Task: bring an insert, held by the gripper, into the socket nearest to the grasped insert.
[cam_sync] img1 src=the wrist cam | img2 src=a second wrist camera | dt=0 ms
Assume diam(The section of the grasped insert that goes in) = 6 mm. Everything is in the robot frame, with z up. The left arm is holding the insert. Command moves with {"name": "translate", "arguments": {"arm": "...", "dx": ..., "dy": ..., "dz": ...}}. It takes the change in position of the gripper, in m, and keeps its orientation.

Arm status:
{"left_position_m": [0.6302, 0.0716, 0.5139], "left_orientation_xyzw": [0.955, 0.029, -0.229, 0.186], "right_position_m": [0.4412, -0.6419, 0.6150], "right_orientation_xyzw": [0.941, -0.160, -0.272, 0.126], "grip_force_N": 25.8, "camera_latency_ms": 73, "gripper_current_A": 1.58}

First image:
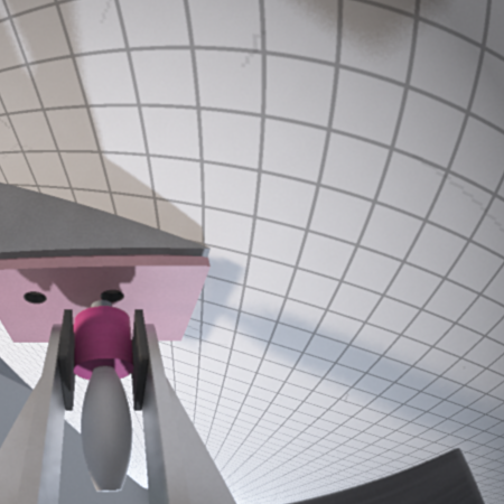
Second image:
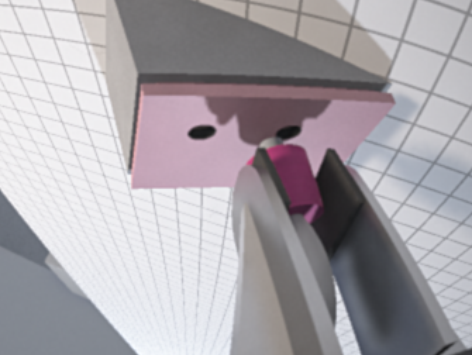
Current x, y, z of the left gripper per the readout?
[0.6302, 0.0716, 0.5139]
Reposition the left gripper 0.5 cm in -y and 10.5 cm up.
{"name": "translate", "arguments": {"arm": "left", "dx": 0.0000, "dy": -0.0050, "dz": 0.1050}}
